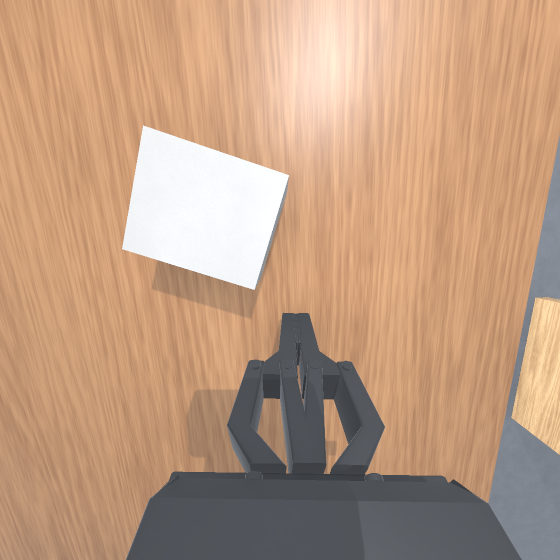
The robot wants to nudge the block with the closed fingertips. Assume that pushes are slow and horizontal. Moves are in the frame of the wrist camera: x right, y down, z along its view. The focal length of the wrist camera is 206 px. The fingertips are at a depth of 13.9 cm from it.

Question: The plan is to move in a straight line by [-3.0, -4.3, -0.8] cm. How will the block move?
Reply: It slides along with almost no turn.

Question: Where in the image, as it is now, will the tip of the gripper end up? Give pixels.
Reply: [249, 260]

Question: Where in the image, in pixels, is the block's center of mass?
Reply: [214, 217]

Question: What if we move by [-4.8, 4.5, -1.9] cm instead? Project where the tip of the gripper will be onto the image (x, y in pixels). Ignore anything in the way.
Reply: [214, 408]
